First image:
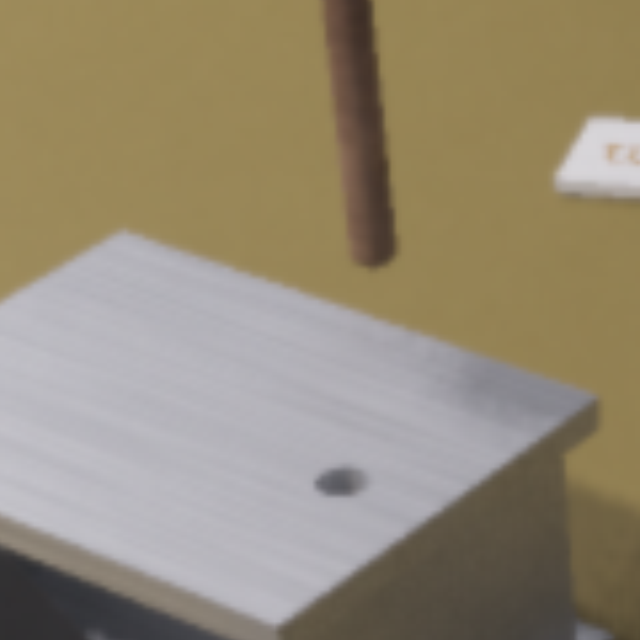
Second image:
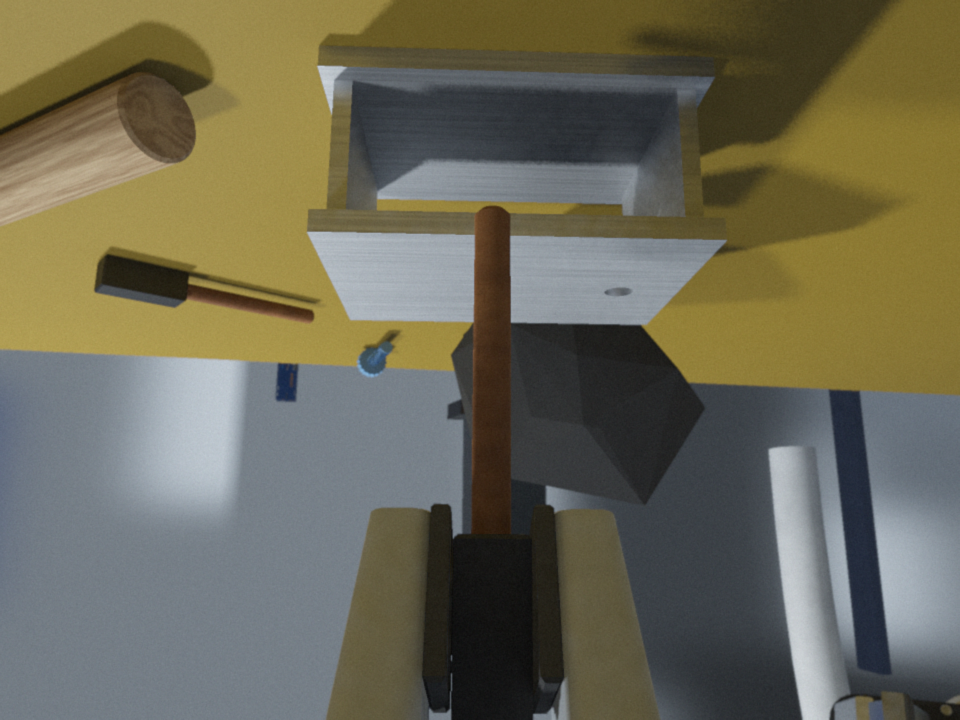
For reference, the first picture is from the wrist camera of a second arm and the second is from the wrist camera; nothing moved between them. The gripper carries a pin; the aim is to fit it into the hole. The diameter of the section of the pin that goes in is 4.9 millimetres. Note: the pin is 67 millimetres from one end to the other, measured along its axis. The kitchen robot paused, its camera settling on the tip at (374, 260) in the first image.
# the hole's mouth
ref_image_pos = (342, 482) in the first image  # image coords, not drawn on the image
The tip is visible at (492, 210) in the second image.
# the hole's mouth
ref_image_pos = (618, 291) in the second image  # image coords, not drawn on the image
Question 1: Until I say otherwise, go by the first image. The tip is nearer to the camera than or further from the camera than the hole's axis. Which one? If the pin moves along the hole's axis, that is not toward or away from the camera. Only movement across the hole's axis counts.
Further

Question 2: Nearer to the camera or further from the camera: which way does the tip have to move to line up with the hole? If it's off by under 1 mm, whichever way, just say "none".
Nearer

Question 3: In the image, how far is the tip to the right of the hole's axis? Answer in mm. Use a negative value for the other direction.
5.4

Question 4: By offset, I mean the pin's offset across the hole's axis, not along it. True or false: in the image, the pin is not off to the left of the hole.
True

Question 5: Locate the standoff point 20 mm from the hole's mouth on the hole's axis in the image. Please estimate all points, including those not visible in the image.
(321, 292)

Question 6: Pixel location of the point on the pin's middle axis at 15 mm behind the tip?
(360, 127)

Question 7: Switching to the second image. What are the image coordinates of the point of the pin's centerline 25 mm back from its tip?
(491, 389)

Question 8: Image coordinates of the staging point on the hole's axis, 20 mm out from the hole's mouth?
(622, 398)

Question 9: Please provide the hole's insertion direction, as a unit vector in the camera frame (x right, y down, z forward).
[0.01, -0.97, 0.23]

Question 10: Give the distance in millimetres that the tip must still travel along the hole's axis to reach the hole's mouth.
0.2 mm

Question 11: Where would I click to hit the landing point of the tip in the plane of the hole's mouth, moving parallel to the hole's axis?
(492, 209)

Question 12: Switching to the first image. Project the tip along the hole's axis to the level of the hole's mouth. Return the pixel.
(374, 261)
